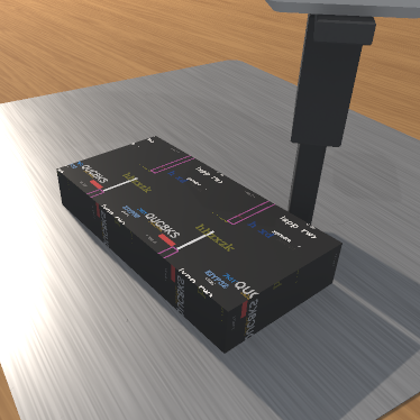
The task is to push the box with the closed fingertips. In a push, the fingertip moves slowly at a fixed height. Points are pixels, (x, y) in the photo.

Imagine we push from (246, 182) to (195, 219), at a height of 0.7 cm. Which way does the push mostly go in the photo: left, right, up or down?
left

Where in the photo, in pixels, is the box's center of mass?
(182, 221)

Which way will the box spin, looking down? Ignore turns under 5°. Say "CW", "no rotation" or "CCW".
no rotation
